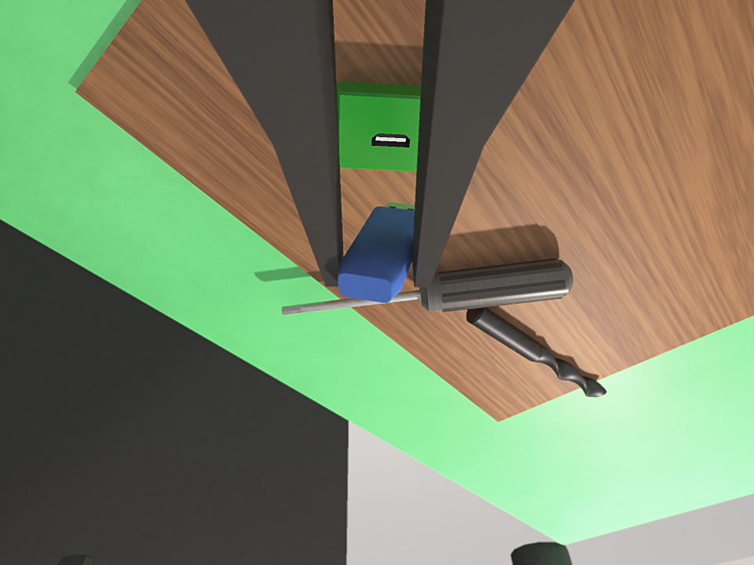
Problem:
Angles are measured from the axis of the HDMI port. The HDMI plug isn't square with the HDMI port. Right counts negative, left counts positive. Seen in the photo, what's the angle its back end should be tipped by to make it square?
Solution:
-15°
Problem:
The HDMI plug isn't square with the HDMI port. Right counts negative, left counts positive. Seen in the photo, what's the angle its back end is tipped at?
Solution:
15°
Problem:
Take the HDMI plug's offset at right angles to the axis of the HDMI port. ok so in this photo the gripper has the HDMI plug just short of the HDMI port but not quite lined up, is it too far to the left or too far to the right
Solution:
too far to the right
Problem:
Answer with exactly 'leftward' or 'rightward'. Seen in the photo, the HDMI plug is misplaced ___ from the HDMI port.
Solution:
rightward
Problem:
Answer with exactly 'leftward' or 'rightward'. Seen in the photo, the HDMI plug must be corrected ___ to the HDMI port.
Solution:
leftward
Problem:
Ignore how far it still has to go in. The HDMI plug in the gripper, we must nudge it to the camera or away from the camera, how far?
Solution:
To the camera, 12.9 mm.
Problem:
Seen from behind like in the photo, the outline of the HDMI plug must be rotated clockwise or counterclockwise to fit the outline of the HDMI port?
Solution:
clockwise
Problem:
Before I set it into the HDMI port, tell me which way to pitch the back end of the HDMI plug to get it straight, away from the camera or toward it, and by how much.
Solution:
Away from the camera by 11°
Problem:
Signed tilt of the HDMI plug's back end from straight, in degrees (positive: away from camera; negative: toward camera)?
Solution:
-11°
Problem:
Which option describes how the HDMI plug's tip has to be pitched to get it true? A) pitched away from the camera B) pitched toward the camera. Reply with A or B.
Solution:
B
